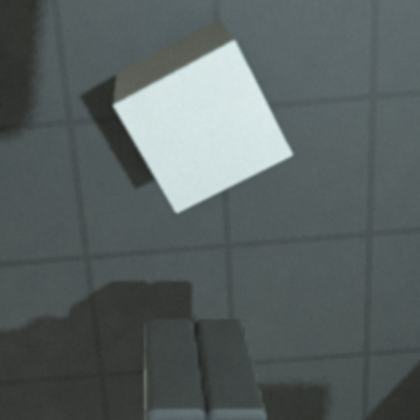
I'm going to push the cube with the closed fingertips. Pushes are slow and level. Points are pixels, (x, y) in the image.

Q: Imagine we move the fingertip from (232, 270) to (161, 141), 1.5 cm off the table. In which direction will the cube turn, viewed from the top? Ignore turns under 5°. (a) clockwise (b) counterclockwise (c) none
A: a
